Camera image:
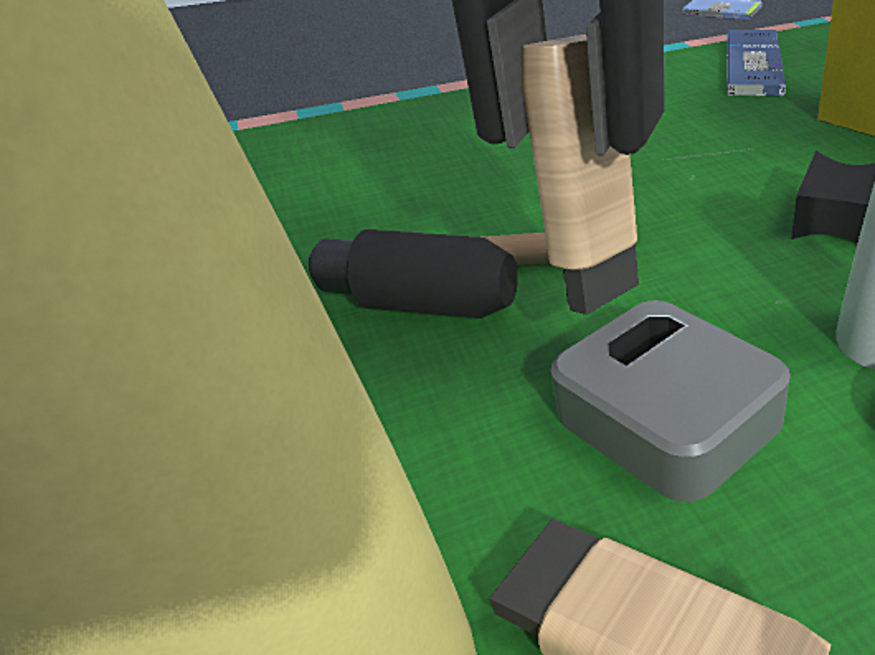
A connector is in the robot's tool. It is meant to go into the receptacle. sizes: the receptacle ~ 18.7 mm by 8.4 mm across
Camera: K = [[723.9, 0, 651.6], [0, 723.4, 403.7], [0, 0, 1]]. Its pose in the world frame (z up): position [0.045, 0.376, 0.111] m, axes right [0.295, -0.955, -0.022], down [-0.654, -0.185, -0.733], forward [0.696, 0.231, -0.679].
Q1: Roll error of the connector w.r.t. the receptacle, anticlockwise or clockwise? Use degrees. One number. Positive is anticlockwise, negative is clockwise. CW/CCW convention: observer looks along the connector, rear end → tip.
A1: 7
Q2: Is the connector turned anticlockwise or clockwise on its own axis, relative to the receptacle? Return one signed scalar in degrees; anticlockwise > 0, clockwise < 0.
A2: 7
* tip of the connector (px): (600, 296)
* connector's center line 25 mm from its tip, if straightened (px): (591, 191)
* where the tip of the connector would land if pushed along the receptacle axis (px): (601, 314)
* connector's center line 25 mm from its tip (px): (586, 183)
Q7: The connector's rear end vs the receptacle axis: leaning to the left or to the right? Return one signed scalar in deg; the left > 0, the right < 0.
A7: 2
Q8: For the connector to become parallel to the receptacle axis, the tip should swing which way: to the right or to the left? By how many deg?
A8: 2 degrees left
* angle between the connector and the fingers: 12 degrees
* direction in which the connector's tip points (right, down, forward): [0.07, 0.85, 0.52]
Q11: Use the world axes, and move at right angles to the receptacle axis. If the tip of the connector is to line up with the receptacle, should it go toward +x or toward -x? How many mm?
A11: 5.6 mm -x
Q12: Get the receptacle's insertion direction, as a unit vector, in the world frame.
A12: [0.00, 0.00, -1.00]
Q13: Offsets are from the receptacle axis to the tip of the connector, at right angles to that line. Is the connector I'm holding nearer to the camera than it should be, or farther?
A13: It's farther than it should be.
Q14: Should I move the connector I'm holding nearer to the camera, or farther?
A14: I should move it nearer.
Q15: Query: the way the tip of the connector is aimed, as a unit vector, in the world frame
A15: [-0.17, -0.11, -0.98]
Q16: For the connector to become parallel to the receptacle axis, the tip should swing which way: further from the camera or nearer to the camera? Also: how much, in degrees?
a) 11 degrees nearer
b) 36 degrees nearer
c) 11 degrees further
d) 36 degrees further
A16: c
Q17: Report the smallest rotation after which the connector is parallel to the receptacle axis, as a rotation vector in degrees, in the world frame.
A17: [6, -10, 0]
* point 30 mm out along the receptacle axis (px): (637, 211)
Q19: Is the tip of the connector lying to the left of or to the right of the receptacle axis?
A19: left
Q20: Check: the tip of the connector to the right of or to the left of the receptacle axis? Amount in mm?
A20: 8.7 mm left
